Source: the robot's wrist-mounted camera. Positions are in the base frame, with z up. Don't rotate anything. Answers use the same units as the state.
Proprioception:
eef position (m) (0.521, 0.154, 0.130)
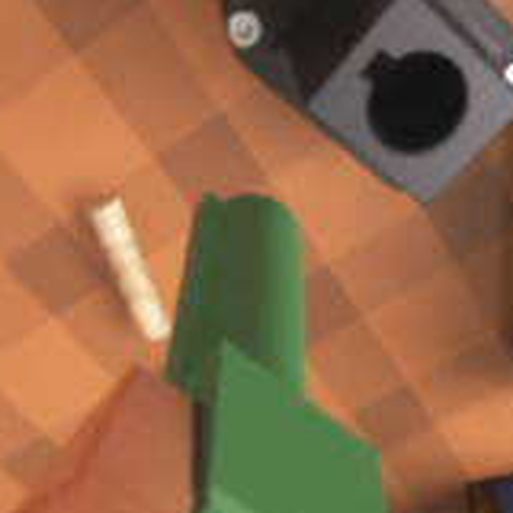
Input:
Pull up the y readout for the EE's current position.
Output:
0.154
